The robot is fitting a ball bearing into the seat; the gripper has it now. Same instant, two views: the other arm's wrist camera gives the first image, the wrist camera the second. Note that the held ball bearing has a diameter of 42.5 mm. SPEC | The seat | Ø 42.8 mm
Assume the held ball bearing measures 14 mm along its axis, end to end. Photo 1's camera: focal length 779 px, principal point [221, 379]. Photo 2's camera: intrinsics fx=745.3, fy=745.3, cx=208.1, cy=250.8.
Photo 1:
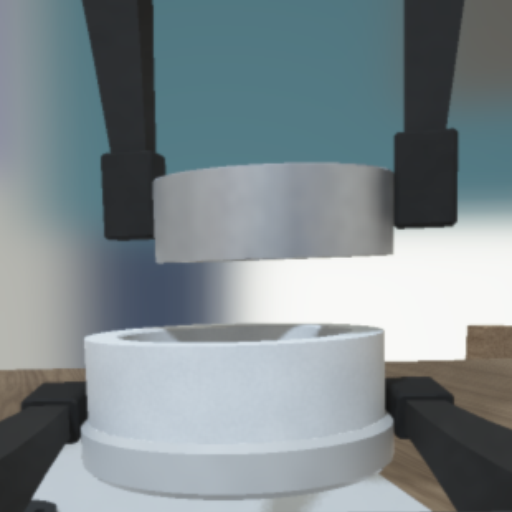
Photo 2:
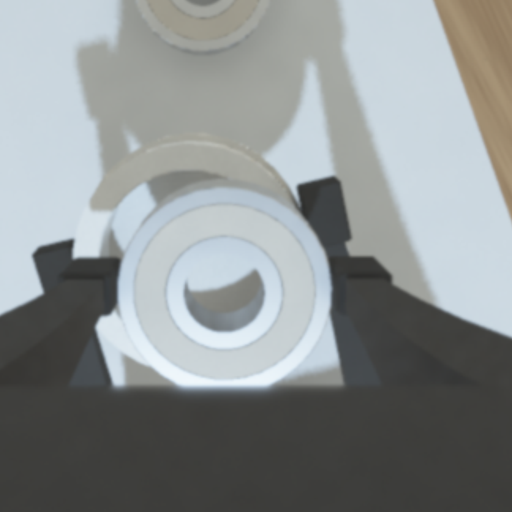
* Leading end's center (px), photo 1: [273, 259]
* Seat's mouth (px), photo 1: [233, 332]
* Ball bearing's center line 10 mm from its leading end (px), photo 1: [272, 202]
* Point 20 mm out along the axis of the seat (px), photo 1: [231, 223]
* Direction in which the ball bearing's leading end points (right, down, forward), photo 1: [0.03, 0.99, 0.14]
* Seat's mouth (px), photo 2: [190, 262]
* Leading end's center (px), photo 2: [224, 276]
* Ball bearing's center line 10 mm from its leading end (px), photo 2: [224, 288]
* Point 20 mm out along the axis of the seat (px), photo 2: [186, 282]
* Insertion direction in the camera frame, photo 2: [0.02, -0.19, 0.98]
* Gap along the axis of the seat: 13.2 mm
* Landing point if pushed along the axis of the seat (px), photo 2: [224, 264]
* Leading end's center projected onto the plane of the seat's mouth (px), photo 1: [275, 332]
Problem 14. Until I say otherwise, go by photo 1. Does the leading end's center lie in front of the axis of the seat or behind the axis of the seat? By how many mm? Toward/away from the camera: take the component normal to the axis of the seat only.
2.0 mm in front
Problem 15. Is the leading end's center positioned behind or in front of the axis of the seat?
In front
